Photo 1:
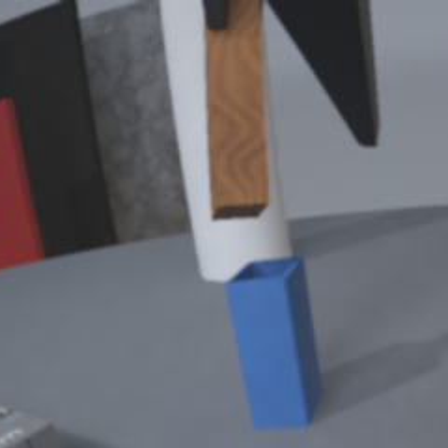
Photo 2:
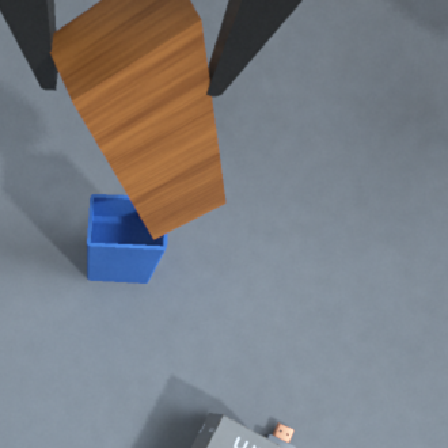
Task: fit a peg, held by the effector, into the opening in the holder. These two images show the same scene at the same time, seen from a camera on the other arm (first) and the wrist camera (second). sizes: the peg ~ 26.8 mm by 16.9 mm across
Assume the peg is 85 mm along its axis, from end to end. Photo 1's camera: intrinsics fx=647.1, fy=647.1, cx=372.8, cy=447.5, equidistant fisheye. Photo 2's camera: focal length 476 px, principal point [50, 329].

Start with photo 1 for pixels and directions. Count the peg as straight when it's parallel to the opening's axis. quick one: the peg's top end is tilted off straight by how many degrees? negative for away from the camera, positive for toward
-18°
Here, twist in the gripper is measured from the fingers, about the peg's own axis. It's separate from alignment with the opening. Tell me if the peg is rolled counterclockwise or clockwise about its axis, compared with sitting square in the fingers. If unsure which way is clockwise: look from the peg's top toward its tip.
Counterclockwise
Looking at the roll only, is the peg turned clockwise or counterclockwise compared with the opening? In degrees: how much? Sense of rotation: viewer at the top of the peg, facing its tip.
Counterclockwise, 25 deg
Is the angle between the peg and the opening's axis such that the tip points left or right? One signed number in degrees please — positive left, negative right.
5
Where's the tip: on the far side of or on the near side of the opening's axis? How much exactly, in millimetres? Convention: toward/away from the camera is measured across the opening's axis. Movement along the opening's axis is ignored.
Near side, 15.1 mm
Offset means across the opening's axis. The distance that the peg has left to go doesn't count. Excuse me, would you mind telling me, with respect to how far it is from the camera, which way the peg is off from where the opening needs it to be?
Too near the camera
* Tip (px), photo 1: [238, 212]
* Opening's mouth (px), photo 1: [265, 268]
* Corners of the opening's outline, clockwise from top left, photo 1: [228, 282], [251, 261], [299, 256], [282, 276]
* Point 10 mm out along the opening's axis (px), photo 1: [261, 242]
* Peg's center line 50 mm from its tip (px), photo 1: [232, 76]
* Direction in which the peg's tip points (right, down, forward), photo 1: [0.07, 0.98, 0.19]
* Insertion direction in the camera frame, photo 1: [0.10, 0.86, 0.49]
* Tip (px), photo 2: [179, 202]
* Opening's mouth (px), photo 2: [128, 221]
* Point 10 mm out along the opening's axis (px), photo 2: [130, 212]
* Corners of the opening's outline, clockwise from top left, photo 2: [93, 197], [165, 200], [163, 246], [90, 242]
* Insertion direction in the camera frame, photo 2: [0.07, 0.14, 0.99]
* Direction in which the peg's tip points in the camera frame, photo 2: [0.39, 0.15, 0.91]
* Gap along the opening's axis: 24.5 mm
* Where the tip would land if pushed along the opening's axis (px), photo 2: [168, 226]
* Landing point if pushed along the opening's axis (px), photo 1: [250, 281]
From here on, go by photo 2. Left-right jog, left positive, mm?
16.1 mm
